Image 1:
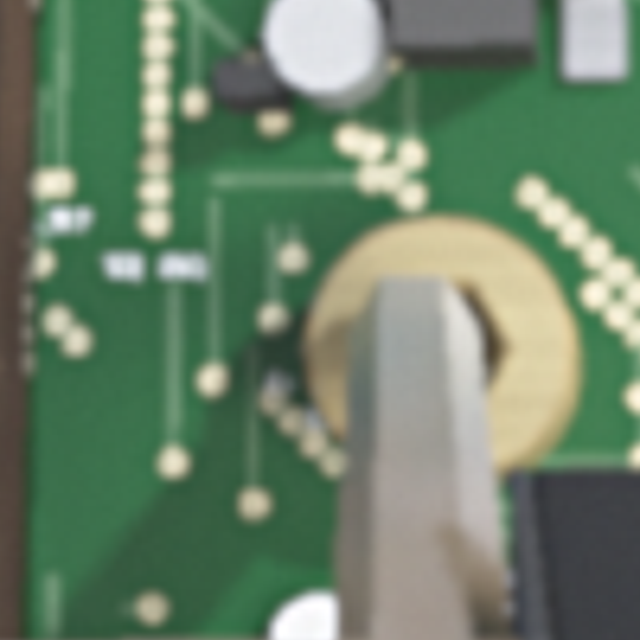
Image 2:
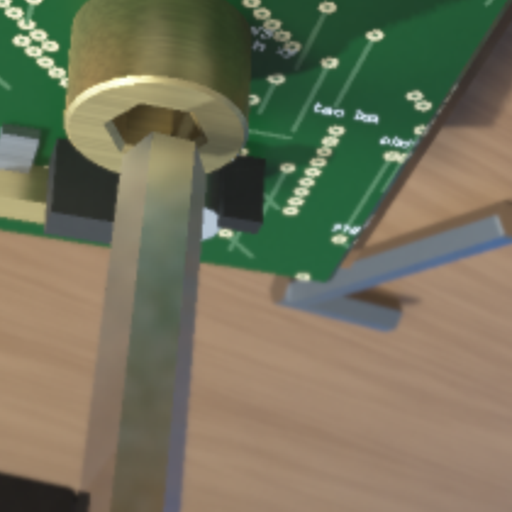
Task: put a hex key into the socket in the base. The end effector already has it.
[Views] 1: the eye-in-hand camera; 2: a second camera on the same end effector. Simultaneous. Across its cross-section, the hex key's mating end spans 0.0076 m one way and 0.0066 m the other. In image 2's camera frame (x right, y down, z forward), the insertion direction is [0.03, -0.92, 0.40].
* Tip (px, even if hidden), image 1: (413, 326)
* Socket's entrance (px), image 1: (436, 348)
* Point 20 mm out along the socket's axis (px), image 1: (400, 309)
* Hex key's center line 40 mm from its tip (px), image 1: (419, 550)
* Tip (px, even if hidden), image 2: (165, 163)
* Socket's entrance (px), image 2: (156, 133)
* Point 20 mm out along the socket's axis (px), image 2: (144, 335)
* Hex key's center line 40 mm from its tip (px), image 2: (131, 484)
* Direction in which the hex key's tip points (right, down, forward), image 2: [0.03, -0.70, 0.71]
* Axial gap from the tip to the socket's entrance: 2.2 mm
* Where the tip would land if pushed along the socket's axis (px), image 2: (166, 141)
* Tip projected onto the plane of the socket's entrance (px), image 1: (417, 330)
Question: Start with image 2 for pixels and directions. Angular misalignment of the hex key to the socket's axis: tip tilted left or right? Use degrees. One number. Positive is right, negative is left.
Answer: 2
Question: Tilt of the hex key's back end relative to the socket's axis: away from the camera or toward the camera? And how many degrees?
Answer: Toward, 22°
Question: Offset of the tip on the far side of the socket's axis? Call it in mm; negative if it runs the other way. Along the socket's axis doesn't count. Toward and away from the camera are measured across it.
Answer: 1.3
